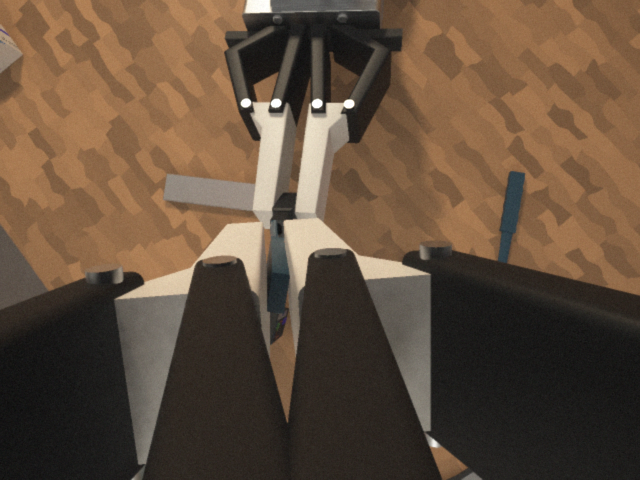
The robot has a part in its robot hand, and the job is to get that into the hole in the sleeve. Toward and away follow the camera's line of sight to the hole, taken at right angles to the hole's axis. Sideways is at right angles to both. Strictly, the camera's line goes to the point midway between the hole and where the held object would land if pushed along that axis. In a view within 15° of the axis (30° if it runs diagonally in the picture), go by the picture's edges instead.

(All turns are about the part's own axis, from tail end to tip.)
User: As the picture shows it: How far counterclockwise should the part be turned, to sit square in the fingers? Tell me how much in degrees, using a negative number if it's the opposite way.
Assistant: 13
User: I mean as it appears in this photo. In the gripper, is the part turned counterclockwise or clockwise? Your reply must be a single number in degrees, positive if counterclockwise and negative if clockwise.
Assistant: -13
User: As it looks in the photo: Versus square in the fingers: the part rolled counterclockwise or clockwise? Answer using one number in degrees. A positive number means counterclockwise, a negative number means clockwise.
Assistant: -13
